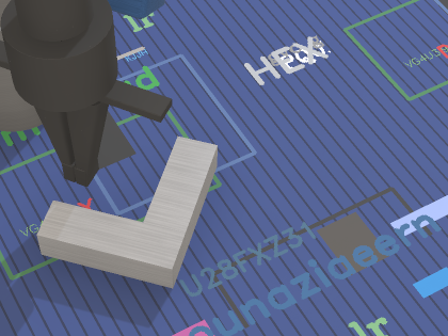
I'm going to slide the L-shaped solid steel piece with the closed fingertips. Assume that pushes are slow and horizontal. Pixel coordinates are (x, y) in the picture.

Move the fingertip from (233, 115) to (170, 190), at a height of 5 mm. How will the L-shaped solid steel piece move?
It slides along with almost no turn.
